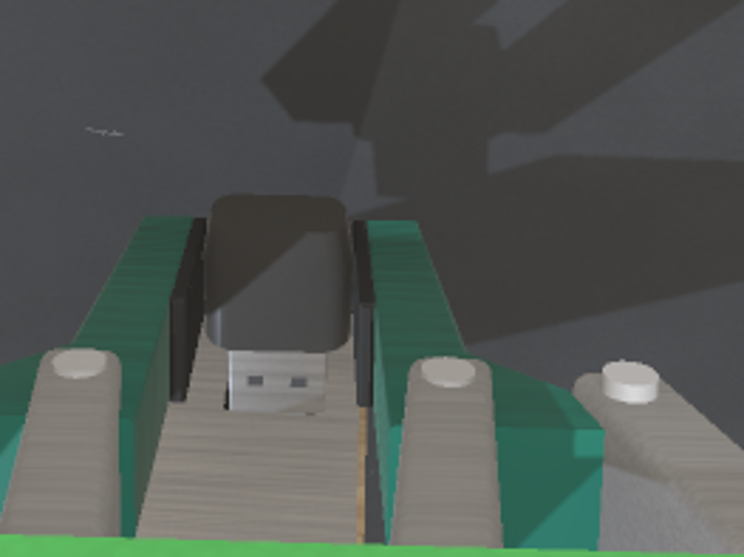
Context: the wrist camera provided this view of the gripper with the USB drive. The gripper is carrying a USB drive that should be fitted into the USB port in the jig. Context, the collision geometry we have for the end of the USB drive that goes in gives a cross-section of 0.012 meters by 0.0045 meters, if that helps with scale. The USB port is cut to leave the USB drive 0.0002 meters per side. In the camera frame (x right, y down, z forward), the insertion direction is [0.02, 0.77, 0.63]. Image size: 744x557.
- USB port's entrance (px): [270, 396]
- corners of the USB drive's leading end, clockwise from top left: [231, 383], [324, 386], [324, 414], [228, 412]
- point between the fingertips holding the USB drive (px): [279, 263]
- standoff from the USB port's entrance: 0.90 cm
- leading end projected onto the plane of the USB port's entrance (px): [278, 438]
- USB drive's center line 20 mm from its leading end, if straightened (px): [274, 301]
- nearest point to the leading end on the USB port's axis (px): [269, 357]
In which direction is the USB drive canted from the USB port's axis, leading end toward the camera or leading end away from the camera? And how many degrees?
8° toward
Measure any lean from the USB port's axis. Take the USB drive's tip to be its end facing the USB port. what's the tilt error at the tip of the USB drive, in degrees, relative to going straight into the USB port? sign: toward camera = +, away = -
+8°
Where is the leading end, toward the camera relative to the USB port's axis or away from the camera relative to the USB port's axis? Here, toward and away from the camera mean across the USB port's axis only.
toward
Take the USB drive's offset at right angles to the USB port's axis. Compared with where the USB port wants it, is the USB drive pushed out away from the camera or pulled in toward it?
Pulled in
